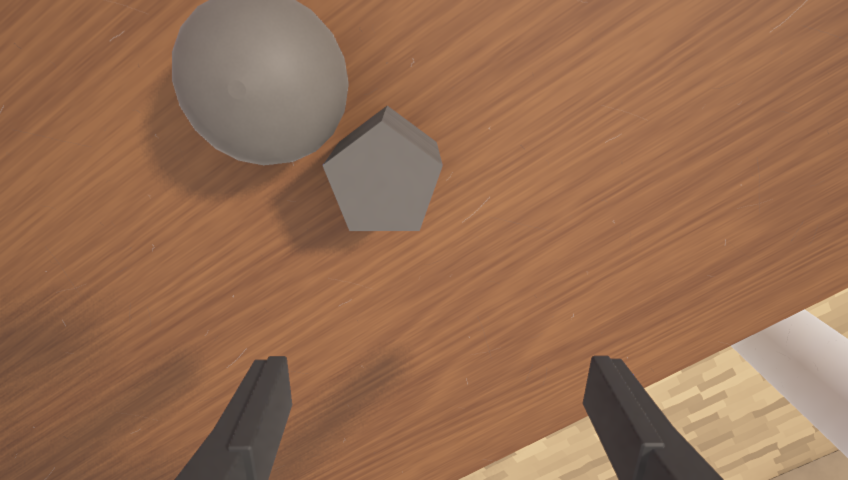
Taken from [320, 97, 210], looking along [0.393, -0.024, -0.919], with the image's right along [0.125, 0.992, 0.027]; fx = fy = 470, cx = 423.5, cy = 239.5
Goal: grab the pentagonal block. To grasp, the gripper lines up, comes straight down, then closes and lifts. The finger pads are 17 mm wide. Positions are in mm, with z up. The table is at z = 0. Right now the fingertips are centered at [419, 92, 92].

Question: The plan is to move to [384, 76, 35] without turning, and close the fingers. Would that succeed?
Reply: Yes

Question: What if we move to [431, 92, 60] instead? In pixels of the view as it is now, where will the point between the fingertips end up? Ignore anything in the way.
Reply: [438, 351]

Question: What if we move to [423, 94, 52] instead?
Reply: [438, 320]

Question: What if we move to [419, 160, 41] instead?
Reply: [596, 277]
